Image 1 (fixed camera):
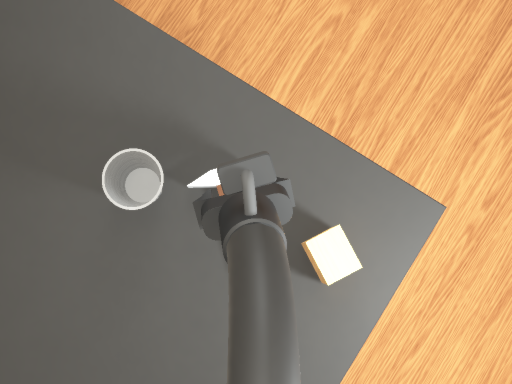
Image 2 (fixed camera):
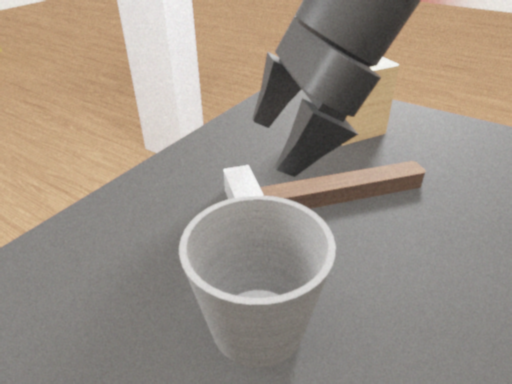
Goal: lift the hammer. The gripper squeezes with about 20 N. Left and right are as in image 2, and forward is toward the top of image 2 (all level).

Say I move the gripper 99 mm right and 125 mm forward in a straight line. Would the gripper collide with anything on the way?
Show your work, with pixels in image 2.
Path of the gripper's tip: (271, 146) to (359, 87)
Height above the table: 48 mm to 48 mm
After 64 mm, a finger hits the block at (328, 64).
Answer: Yes.
